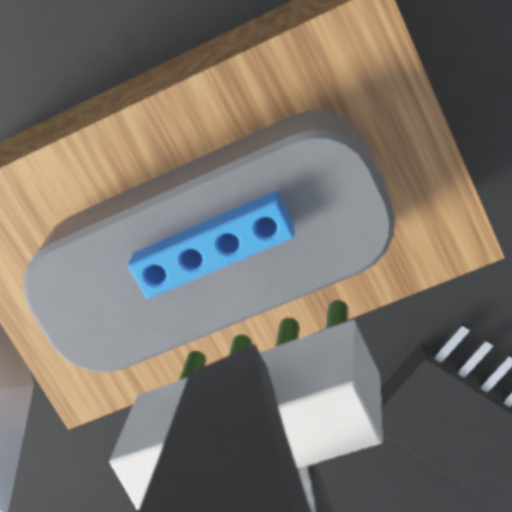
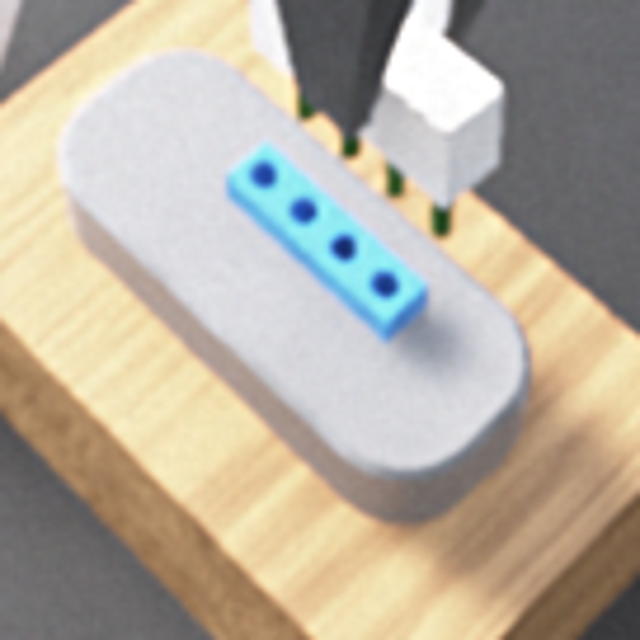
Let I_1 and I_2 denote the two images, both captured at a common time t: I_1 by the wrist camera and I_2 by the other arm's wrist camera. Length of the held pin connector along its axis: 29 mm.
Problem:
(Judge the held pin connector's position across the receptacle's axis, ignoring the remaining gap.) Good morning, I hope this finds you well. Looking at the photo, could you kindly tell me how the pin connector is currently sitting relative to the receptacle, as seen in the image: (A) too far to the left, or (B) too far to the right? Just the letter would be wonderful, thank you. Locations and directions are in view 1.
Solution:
B

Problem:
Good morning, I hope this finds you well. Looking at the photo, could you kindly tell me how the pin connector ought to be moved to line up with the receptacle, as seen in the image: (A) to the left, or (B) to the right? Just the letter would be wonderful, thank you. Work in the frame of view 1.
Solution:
A

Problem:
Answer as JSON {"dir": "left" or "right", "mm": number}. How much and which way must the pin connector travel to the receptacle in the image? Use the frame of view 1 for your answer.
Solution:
{"dir": "left", "mm": 11.6}

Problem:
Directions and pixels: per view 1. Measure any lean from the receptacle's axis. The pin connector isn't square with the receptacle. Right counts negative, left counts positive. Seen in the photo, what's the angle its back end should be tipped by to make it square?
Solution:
-4°

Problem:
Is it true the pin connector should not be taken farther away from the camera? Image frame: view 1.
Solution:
No

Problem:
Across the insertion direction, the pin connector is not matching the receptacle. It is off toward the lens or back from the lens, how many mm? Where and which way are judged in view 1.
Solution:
Toward the lens, 3.7 mm.

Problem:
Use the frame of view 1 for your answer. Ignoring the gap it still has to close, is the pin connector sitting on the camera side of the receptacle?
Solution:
Yes
